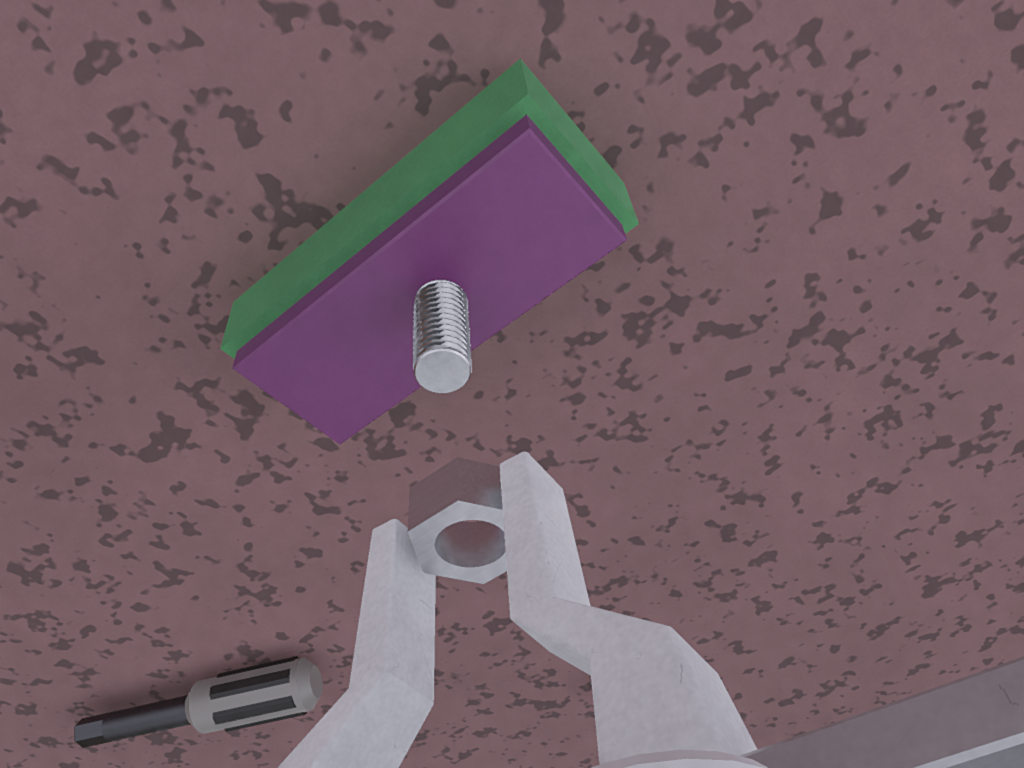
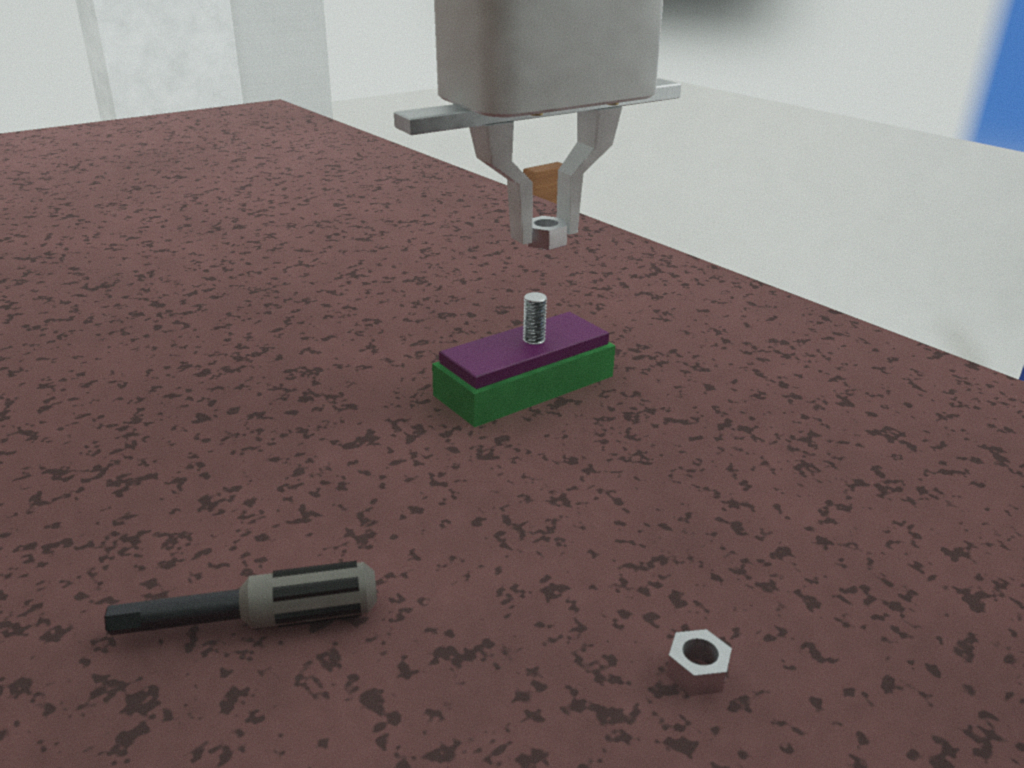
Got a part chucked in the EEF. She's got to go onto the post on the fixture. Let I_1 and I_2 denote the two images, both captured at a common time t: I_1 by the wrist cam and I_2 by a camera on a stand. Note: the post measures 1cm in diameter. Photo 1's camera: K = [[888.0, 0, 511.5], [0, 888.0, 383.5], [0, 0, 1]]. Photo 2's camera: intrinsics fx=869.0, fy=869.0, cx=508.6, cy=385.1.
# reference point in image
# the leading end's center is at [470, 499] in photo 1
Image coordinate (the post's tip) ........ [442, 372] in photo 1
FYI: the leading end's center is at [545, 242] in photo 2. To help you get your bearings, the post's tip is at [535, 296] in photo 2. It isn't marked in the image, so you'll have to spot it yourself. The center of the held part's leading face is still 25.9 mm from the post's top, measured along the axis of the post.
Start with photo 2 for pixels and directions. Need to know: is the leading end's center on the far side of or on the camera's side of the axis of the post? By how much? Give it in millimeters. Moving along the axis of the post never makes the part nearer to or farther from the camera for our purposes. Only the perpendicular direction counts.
camera's side, 3.1 mm

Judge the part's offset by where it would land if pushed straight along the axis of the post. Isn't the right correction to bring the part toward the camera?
No

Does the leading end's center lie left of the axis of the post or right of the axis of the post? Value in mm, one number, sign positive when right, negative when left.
+3.5

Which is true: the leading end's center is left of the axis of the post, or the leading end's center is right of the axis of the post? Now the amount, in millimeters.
right, 3.5 mm

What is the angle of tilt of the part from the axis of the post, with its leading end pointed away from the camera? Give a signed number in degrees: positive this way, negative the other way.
0

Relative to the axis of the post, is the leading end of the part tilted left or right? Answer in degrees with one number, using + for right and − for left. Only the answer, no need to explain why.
+1

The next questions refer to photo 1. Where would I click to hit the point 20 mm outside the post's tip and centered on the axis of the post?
[444, 457]

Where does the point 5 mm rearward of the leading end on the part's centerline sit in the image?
[470, 525]

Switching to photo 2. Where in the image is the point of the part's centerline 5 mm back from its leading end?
[545, 231]

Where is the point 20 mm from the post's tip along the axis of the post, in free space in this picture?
[537, 253]

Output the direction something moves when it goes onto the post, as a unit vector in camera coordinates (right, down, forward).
[-0.02, 0.87, 0.49]

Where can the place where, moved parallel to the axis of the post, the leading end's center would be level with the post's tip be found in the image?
[543, 299]

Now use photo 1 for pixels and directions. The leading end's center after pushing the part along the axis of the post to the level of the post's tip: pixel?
[464, 385]
